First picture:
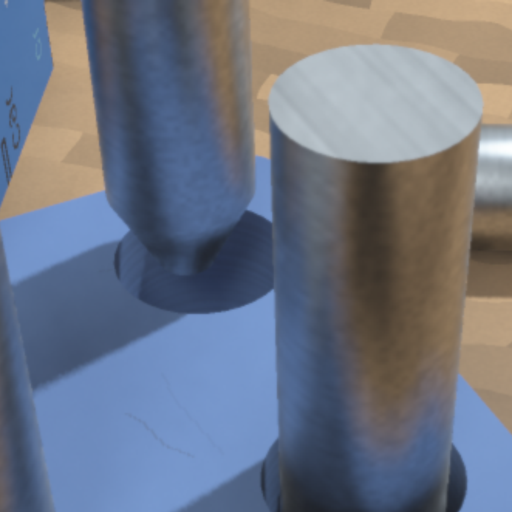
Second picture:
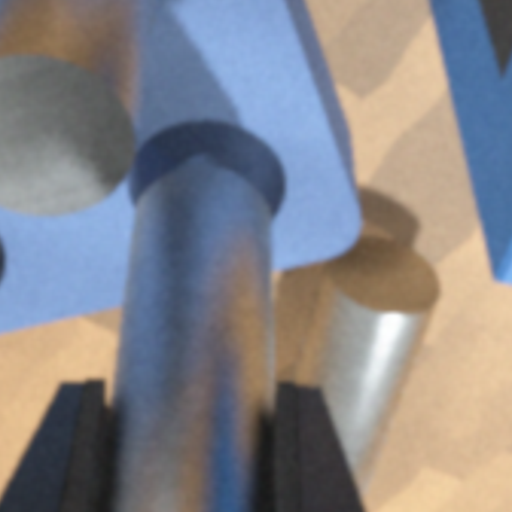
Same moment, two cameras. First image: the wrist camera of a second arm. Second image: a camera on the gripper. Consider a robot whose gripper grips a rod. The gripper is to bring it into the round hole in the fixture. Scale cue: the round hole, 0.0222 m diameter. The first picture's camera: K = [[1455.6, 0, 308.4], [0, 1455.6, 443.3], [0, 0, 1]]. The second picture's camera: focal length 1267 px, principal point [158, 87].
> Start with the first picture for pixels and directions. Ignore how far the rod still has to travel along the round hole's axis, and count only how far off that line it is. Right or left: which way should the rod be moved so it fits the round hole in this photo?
right

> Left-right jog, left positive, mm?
-2 mm
